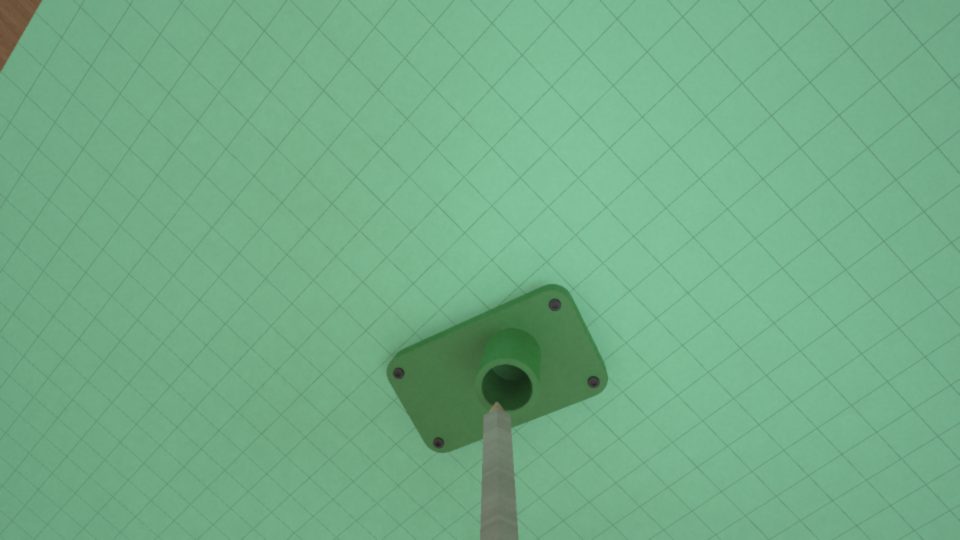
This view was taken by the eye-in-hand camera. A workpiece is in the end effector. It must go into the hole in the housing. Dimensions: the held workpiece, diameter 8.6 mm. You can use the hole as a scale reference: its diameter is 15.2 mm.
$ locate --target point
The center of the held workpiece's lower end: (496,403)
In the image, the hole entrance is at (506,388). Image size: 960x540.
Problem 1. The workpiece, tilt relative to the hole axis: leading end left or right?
Left
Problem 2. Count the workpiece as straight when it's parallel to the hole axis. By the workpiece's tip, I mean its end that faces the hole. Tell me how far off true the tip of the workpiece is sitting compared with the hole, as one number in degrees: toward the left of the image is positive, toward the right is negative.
6°
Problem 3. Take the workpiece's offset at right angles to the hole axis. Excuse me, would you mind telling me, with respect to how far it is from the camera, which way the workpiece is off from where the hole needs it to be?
Too far from the camera
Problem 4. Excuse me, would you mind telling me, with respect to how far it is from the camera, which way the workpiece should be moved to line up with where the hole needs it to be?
Nearer the camera
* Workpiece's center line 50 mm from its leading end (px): (499,526)
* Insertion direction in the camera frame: [0.13, -0.25, 0.96]
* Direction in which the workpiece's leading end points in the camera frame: [0.02, -0.25, 0.97]
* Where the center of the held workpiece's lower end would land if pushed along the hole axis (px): (497,400)
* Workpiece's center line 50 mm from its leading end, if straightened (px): (472,524)
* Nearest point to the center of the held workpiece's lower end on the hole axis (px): (506,390)
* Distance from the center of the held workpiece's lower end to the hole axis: 5.1 mm
